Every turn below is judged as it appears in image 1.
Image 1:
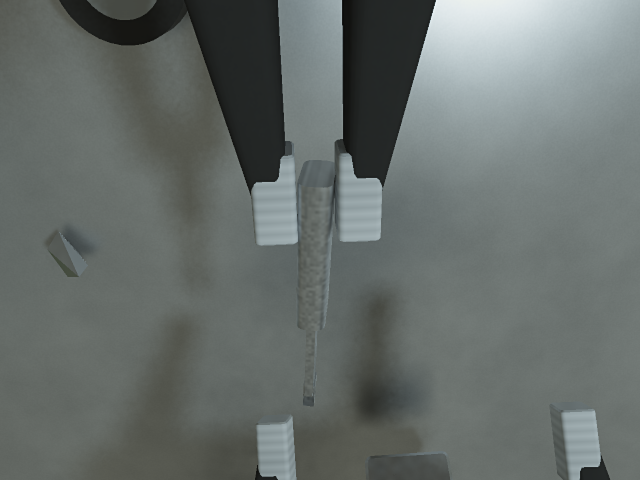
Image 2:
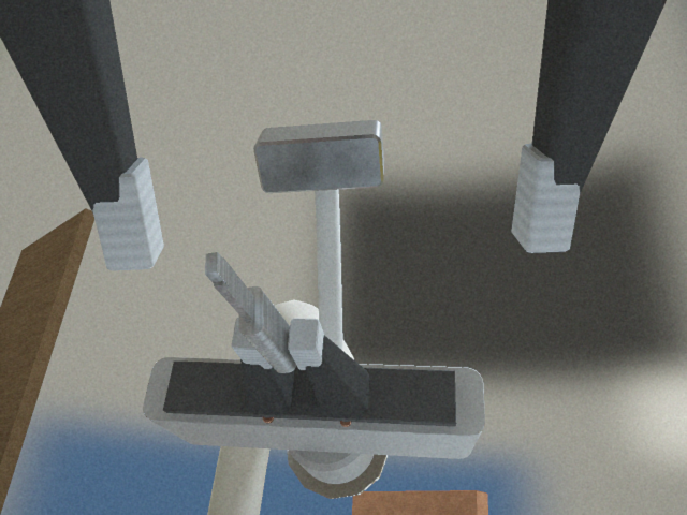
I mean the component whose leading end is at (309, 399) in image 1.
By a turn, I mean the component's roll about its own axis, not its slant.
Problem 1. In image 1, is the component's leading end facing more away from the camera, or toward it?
away
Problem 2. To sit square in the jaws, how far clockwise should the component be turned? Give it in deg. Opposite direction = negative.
-8
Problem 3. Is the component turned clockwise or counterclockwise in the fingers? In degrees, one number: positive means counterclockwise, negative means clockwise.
-8
